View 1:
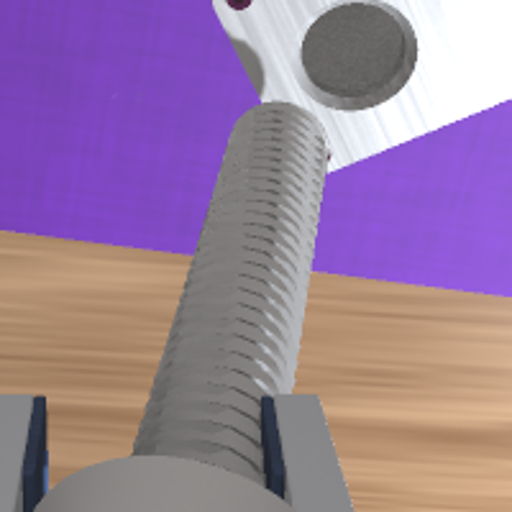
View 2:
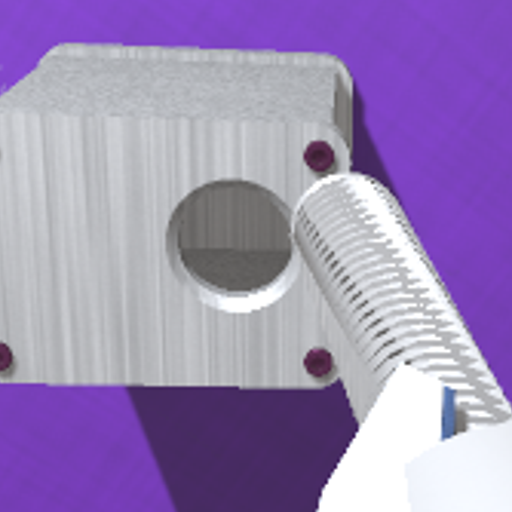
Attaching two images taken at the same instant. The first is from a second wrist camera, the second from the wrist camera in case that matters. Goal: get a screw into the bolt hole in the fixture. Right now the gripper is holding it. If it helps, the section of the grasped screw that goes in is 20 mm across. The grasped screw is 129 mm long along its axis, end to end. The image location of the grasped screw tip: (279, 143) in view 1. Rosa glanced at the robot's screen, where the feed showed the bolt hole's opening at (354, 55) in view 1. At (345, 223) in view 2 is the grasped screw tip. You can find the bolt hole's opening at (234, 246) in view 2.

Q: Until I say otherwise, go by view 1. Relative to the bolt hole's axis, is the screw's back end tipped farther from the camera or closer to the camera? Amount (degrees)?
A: 4° closer

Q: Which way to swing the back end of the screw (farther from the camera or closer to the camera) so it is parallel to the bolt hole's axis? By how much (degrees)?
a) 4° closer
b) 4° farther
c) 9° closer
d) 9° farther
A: b

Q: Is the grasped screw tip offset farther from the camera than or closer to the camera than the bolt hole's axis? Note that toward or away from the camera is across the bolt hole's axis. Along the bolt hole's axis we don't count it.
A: farther

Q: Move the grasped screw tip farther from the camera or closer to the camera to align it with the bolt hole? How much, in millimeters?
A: 10.4 mm closer

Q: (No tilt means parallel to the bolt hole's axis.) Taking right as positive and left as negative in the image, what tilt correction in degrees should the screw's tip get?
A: -11°

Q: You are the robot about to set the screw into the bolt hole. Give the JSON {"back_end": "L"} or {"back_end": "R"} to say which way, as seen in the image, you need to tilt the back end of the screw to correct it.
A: {"back_end": "R"}

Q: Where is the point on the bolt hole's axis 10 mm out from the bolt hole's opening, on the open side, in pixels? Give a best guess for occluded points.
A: (362, 78)

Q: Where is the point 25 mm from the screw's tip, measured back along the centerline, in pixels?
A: (264, 209)

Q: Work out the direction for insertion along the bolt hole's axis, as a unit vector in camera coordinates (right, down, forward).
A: [0.00, -0.46, 0.89]

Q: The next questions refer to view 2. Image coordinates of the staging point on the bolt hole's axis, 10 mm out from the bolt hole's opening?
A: (230, 262)

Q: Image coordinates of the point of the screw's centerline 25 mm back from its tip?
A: (370, 279)

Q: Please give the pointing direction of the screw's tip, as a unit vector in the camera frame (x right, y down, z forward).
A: [-0.26, -0.48, 0.84]

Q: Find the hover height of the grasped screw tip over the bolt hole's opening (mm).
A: 8.5

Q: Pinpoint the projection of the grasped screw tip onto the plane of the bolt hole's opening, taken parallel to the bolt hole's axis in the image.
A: (345, 211)

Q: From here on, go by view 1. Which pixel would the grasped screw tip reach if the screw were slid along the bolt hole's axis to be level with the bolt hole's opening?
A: (276, 122)

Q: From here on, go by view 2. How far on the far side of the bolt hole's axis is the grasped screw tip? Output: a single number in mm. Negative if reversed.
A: -10.2
